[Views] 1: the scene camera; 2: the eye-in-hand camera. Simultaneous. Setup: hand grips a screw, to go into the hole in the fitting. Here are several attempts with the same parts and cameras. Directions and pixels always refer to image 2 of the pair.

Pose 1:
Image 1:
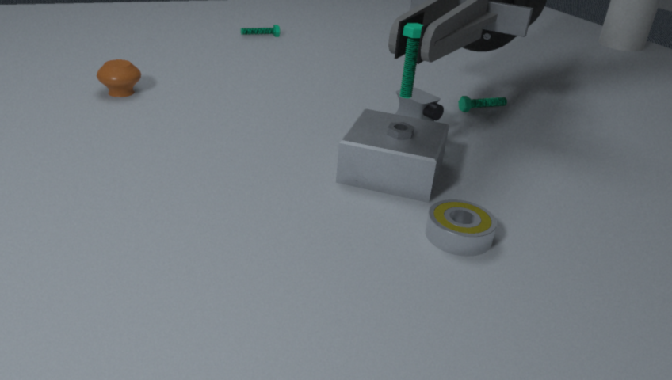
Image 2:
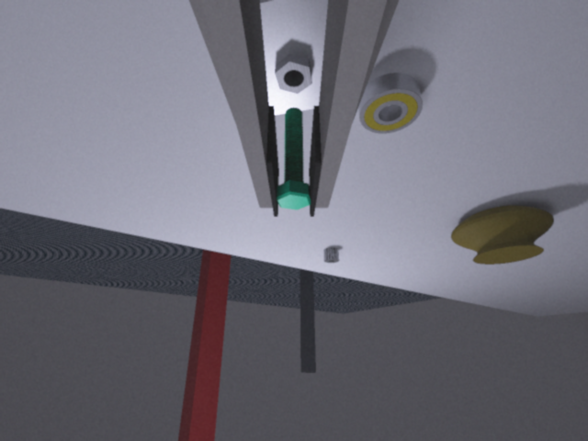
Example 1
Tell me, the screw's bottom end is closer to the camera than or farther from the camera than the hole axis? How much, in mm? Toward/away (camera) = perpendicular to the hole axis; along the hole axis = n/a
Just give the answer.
0 mm
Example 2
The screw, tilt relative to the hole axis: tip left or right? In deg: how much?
0°
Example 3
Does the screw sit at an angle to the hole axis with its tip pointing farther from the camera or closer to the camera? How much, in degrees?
0°
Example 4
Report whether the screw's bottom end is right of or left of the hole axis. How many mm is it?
0 mm
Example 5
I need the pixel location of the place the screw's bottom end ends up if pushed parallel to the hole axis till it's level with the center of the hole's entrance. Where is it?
(293, 78)

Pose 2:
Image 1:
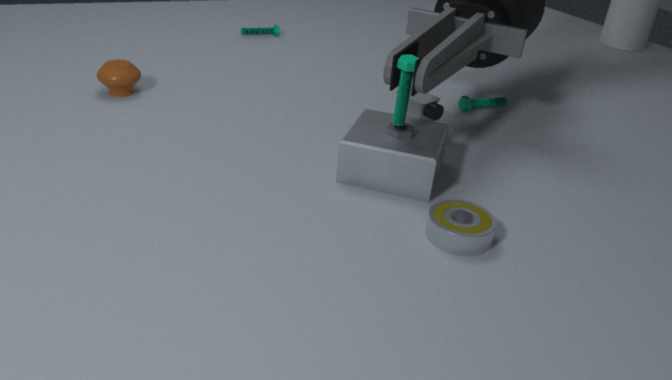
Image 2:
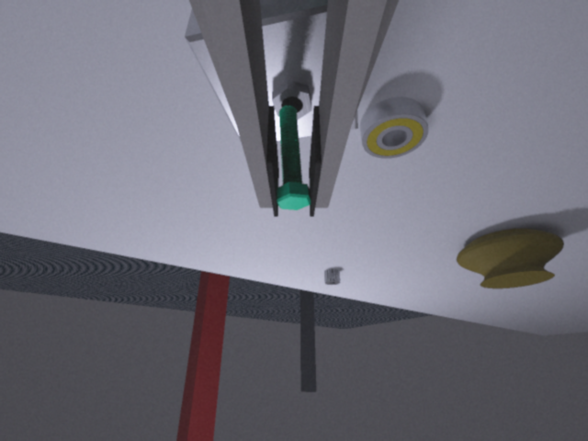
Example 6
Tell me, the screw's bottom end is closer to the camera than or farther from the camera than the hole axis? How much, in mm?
1 mm farther
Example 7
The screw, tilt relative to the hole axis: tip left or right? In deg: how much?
4° left
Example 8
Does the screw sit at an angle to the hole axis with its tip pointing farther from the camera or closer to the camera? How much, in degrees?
5° closer
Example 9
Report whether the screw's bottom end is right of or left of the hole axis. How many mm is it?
2 mm left
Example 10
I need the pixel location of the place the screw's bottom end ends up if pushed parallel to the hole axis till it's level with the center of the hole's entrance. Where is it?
(287, 107)

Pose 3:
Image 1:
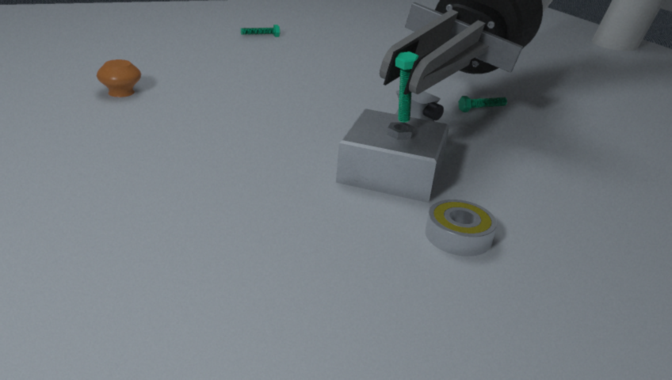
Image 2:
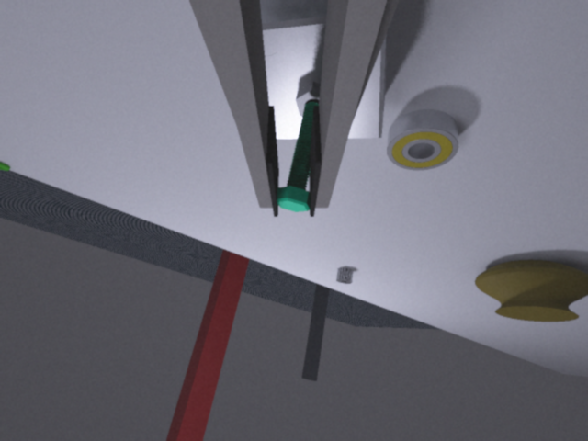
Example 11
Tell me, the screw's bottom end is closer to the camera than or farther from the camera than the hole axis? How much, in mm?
4 mm closer
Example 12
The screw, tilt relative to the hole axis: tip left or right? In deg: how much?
0°
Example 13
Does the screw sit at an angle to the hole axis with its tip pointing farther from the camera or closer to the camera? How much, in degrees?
10° closer
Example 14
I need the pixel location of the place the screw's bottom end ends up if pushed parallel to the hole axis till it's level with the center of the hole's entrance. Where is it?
(315, 100)

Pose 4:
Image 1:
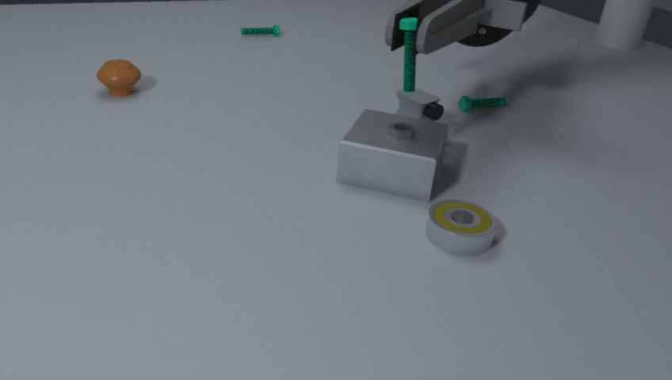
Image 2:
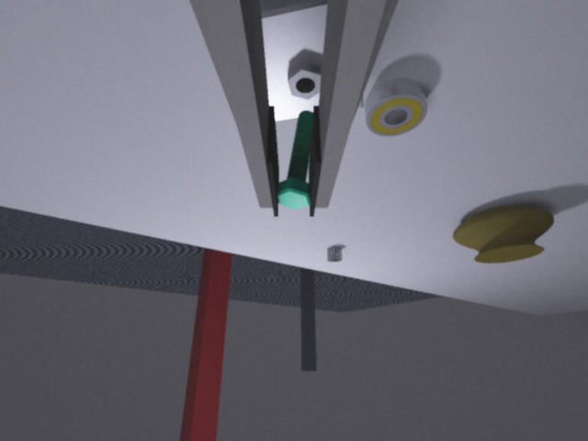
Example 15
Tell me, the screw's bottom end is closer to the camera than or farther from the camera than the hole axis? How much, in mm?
4 mm closer
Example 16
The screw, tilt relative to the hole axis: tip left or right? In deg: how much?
8° right
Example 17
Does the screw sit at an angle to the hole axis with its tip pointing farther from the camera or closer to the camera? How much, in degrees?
4° farther
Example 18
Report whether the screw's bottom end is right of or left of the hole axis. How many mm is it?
0 mm
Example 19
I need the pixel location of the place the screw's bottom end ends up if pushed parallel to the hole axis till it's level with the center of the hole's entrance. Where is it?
(306, 78)

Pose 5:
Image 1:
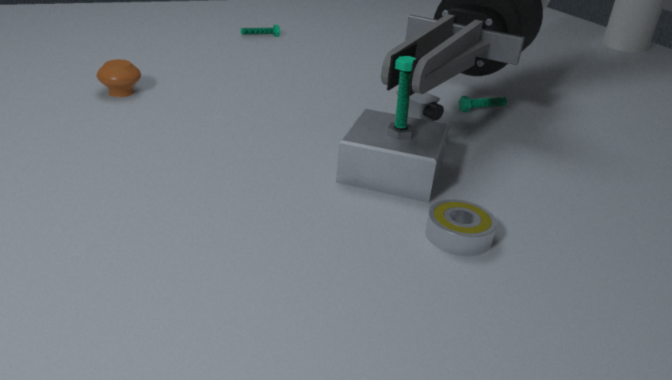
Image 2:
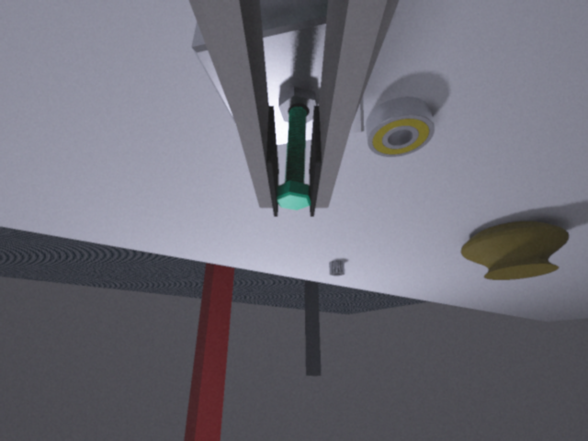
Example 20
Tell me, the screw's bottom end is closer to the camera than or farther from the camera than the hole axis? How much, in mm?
0 mm
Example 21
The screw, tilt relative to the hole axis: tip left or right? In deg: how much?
2° right
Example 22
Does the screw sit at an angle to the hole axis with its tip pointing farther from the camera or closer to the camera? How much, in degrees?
1° closer
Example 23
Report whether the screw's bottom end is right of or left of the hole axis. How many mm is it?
0 mm
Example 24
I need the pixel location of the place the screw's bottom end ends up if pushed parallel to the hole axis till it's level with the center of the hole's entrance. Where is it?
(297, 111)

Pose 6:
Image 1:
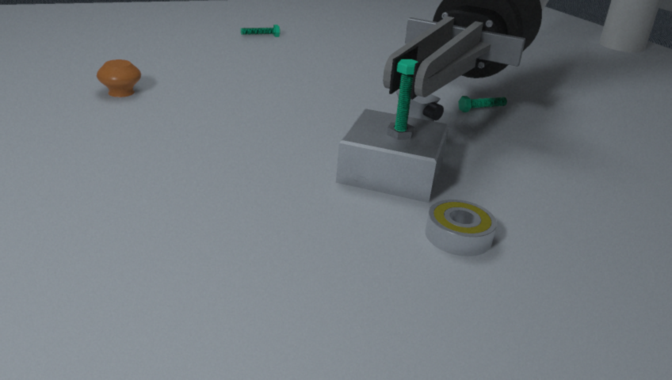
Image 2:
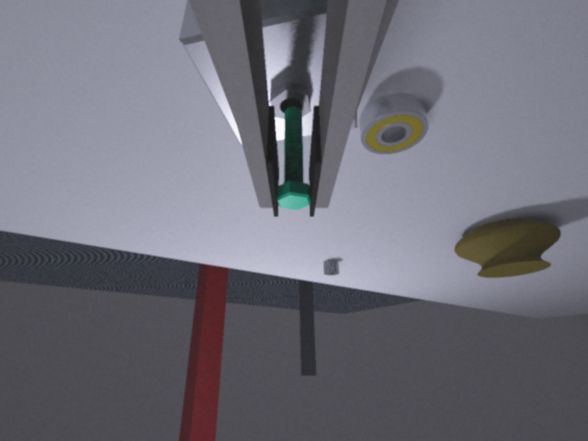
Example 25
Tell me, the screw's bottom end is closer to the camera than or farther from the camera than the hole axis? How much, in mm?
3 mm farther
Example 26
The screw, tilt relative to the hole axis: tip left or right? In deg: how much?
1° right
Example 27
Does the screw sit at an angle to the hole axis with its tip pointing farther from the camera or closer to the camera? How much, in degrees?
1° closer
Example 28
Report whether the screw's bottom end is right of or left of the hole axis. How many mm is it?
1 mm right
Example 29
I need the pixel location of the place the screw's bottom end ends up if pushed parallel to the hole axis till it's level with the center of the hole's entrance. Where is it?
(293, 112)
